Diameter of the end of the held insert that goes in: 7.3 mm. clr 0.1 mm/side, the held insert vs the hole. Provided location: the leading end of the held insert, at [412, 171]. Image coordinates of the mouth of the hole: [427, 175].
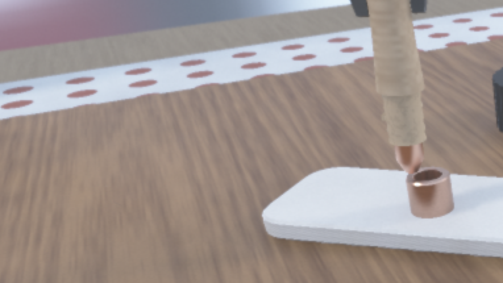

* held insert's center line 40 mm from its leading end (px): [391, 20]
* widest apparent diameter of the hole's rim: 29 px
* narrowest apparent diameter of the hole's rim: 11 px
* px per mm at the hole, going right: 3.8
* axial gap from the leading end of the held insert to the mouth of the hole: 1.2 mm
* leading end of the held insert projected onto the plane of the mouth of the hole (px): [412, 175]
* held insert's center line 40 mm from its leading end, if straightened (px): [387, 21]

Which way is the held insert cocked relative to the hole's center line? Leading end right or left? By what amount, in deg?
left, 1°
